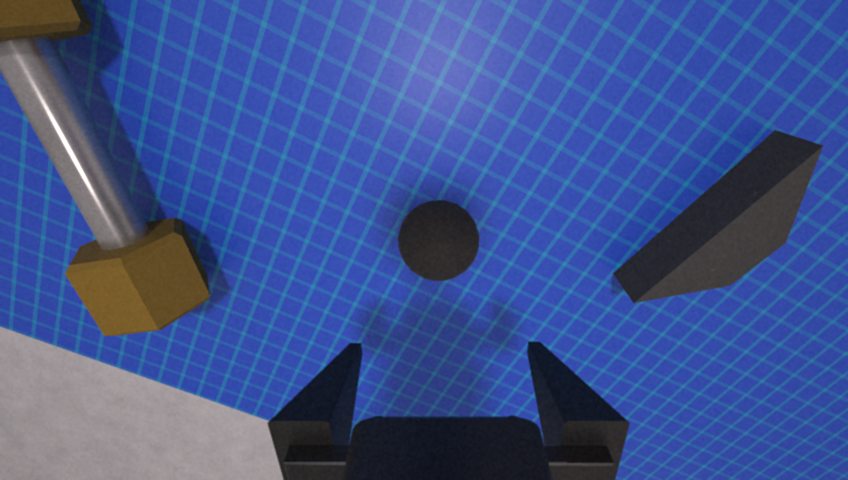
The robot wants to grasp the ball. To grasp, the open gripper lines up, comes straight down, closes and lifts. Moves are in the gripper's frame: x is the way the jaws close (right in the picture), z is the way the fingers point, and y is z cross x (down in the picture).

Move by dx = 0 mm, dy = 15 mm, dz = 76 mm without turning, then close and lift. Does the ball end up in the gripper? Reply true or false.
false

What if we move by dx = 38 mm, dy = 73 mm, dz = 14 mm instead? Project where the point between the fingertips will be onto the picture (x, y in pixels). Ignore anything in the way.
(524, 443)

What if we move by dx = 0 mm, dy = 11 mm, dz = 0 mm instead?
(444, 368)

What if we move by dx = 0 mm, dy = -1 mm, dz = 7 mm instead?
(443, 333)
